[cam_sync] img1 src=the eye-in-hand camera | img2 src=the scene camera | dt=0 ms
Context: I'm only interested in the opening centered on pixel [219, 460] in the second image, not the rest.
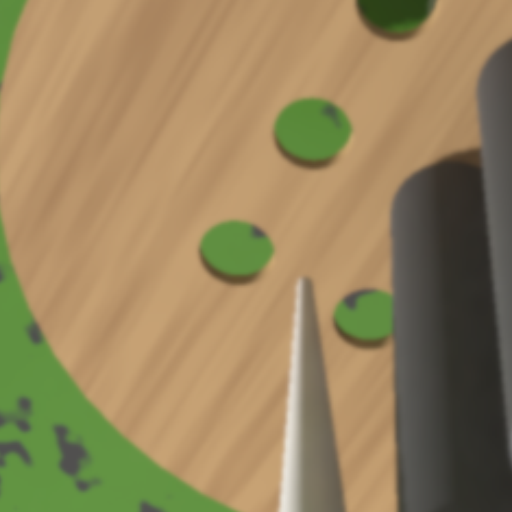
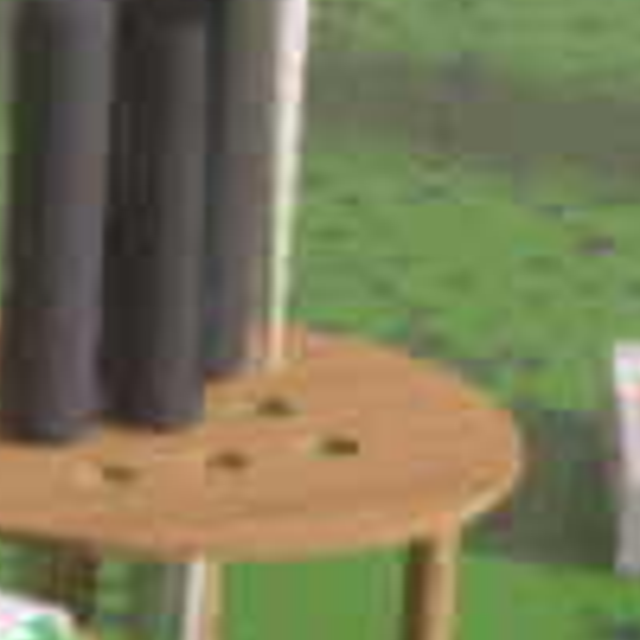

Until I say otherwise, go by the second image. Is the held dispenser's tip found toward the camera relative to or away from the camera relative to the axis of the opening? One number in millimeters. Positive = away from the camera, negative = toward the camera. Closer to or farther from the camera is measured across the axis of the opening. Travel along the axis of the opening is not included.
7.6

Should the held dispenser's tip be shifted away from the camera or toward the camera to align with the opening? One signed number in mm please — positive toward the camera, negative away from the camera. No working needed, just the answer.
7.6

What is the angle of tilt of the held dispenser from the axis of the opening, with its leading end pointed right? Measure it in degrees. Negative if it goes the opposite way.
2

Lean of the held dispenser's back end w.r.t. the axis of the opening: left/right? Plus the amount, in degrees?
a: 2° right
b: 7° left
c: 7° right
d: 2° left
d
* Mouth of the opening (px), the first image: (312, 134)
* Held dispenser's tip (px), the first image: (305, 283)
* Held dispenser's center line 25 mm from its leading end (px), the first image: (312, 482)
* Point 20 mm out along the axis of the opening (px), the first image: (307, 273)
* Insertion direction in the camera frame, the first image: [-0.03, -0.69, 0.73]
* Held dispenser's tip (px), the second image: (271, 366)
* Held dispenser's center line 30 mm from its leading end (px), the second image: (276, 78)
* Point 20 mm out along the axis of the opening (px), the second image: (230, 269)
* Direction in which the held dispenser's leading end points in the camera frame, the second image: [0.01, 0.97, 0.26]
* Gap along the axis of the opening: 7.8 mm
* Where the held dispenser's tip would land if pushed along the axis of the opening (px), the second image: (266, 439)
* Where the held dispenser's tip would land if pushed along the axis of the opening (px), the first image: (307, 230)
